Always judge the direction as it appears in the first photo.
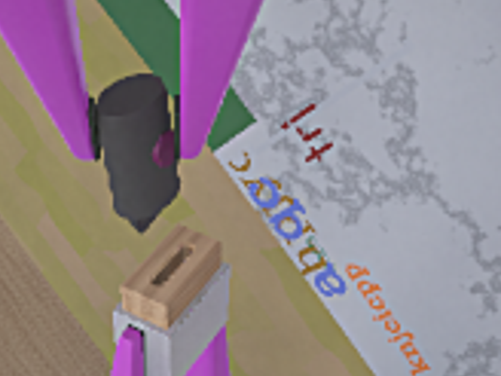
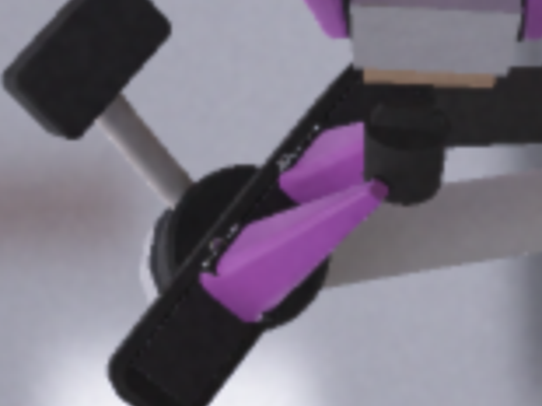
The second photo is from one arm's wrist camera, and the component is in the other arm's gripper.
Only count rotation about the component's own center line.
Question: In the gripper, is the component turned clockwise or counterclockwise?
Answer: Clockwise
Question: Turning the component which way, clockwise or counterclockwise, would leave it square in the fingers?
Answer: Counterclockwise
